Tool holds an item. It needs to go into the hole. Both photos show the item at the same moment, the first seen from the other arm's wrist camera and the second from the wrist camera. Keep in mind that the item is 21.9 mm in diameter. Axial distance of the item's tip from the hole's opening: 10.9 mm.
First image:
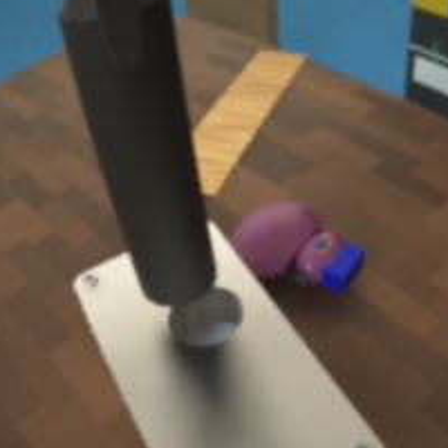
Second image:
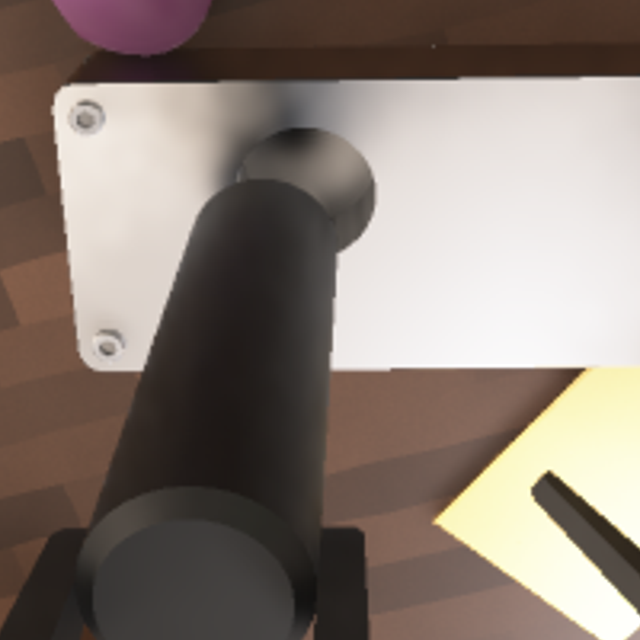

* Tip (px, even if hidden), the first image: (179, 281)
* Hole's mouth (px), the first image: (205, 314)
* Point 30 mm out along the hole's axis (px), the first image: (186, 237)
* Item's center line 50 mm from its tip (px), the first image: (140, 126)
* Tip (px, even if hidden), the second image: (265, 242)
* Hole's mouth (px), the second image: (305, 194)
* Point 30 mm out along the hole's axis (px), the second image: (295, 274)
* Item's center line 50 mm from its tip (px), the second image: (230, 416)
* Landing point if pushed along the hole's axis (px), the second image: (270, 215)
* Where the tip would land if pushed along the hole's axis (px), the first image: (186, 307)

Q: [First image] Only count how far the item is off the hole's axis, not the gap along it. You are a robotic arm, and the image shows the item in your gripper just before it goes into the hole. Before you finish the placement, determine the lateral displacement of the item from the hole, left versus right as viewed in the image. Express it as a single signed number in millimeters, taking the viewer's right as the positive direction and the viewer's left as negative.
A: -4.6 mm

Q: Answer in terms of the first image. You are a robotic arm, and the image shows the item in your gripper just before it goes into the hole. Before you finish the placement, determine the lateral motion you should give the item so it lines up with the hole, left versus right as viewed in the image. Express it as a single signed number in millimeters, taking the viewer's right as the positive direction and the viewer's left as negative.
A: +4.6 mm

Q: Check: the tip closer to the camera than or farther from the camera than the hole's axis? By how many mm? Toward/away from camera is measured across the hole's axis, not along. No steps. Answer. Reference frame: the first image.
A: Farther, 4.7 mm

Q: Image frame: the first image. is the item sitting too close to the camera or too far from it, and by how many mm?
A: too far from the camera, 4.7 mm
